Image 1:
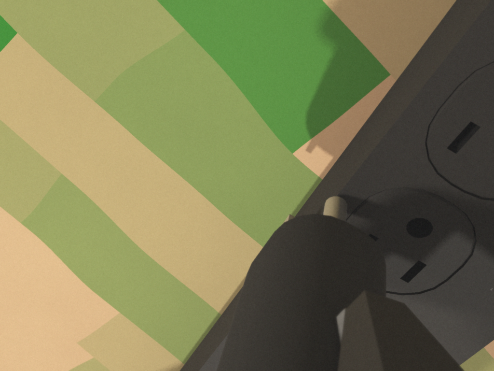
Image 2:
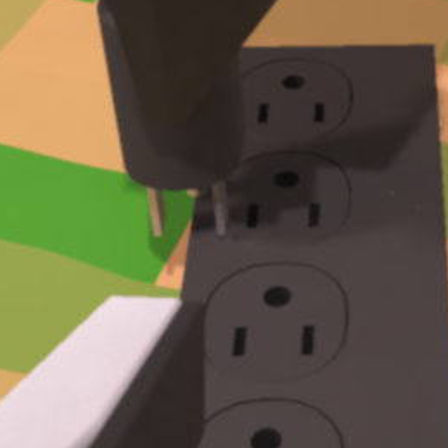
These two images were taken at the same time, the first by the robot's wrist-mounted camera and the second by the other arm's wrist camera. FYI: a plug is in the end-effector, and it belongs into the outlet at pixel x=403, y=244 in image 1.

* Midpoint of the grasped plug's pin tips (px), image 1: (321, 222)
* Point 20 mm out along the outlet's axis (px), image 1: (403, 311)
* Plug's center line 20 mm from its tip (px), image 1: (312, 282)
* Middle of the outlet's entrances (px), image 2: (284, 198)
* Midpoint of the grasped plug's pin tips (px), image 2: (194, 209)
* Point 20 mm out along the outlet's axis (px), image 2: (278, 126)
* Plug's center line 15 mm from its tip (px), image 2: (187, 153)
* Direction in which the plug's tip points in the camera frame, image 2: [-0.01, 0.80, 0.59]
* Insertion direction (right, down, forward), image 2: [-0.01, 0.78, 0.63]
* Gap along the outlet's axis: 1.4 mm
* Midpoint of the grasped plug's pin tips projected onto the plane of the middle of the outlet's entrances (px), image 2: (195, 214)
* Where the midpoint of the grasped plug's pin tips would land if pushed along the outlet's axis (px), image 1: (322, 218)
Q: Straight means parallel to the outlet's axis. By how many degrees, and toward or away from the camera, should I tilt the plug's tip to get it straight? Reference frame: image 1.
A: 2 degrees, toward the camera.
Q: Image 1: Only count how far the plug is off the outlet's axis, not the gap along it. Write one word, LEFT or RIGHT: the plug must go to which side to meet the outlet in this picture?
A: RIGHT
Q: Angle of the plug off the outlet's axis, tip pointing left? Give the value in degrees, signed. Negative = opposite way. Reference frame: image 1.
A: 1
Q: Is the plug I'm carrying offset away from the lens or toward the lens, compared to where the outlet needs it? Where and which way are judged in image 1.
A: It's offset toward the lens.
